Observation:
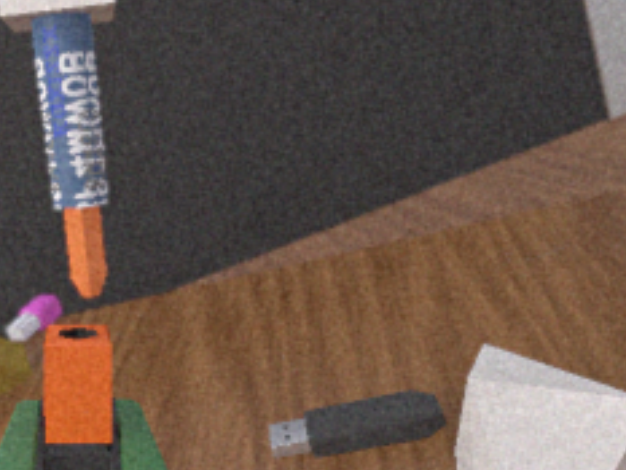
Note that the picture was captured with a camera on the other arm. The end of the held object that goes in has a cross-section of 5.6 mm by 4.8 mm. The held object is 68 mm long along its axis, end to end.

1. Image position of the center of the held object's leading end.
(91, 294)
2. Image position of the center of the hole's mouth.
(77, 333)
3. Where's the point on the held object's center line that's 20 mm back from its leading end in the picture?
(75, 155)
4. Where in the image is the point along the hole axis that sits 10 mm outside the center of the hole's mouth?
(77, 264)
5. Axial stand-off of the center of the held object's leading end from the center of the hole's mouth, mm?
6 mm
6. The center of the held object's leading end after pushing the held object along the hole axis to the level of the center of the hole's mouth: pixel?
(91, 333)
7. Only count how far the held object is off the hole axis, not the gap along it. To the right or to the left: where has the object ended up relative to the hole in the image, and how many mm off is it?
To the right, 2 mm
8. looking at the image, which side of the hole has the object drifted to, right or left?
right
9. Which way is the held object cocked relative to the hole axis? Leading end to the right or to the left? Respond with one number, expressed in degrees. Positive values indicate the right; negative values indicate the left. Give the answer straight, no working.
6
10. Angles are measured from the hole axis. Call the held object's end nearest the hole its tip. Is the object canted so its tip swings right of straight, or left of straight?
Right
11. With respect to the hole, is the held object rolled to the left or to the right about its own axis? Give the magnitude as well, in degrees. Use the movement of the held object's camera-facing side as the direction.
Hard to tell from this view: probably between 8 degrees left and 24 degrees right. I'd look again from closer, or from another side.
